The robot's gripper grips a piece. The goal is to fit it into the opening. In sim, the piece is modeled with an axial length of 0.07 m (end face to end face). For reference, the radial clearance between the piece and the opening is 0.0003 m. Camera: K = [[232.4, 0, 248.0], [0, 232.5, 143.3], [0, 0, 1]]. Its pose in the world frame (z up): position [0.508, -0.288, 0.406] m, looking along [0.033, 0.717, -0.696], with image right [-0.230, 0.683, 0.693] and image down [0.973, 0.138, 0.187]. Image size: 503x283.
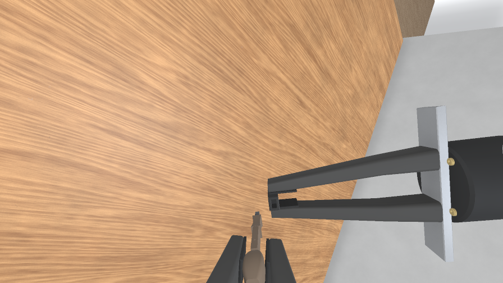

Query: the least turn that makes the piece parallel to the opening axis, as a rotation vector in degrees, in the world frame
[1, 0, 0]
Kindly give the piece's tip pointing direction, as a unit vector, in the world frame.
[-0.09, 0.74, -0.66]
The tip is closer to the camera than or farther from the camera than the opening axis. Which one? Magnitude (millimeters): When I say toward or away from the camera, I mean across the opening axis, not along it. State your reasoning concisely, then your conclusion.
Tip at x=257, y=215, opening at x=273, y=203
Gap along the axis ≈ 2.9 mm
Pushed straight in, it lands at x=258, y=213
Its miss has a component of 10.1 px farther from the camera
Scale that way ≈ 1.35 px/mm
Offset = 10.1 / 1.35 = 7.5 mm
Answer: farther, 7.5 mm
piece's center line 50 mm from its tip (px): x=255, y=257
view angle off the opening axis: 21°
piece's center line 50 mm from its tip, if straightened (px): x=254, y=257
